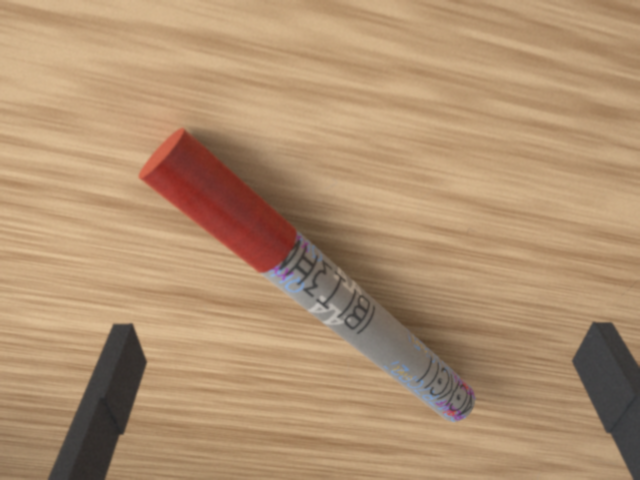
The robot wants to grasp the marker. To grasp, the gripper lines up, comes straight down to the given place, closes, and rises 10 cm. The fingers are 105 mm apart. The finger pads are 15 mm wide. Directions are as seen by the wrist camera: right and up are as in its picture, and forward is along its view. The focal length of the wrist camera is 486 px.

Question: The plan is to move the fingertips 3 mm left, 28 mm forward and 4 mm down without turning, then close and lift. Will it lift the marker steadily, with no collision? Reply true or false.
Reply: false

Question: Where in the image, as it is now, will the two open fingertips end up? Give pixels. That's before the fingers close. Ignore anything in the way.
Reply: [167, 334] and [521, 333]

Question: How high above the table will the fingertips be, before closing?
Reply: 18 mm

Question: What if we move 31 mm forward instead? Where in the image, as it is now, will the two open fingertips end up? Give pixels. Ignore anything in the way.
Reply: [178, 321] and [525, 320]
